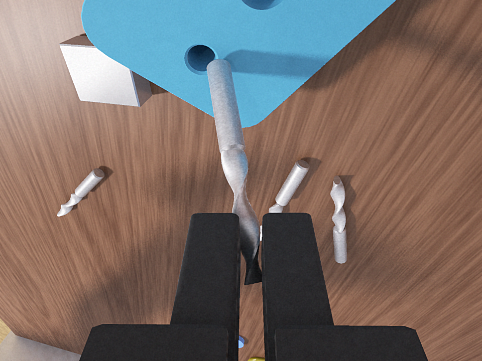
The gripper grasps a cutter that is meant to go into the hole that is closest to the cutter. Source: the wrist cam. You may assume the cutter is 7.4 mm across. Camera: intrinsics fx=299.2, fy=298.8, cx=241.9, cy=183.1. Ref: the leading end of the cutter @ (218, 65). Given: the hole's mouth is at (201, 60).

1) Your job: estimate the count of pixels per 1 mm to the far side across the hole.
3.0
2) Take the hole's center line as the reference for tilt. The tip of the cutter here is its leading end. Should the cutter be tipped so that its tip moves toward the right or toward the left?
Its tip should move toward the right.
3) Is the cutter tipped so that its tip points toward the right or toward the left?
Its tip points toward the left.
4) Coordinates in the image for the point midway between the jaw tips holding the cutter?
(250, 233)
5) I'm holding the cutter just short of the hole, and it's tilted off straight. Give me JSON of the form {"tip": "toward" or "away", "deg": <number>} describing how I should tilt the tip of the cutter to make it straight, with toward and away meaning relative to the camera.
{"tip": "away", "deg": 20}
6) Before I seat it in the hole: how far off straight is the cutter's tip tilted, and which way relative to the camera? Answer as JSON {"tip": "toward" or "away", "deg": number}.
{"tip": "toward", "deg": 20}
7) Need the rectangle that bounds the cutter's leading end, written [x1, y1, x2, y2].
[208, 58, 227, 71]
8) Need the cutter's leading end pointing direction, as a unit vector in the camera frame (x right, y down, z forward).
[-0.17, -0.95, 0.27]
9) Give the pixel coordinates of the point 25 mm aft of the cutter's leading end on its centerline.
(230, 138)
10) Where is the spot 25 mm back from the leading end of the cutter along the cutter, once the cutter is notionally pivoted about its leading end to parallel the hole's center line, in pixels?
(218, 119)
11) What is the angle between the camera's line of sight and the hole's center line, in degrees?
31
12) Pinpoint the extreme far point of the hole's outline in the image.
(201, 72)
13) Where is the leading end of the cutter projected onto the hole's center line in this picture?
(201, 63)
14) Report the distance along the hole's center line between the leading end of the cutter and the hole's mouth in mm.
2.1 mm
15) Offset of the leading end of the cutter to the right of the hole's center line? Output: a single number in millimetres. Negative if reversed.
5.2
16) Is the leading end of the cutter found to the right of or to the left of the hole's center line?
right
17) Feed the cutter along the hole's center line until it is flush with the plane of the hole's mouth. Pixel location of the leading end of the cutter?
(218, 61)
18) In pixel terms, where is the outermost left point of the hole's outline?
(187, 59)
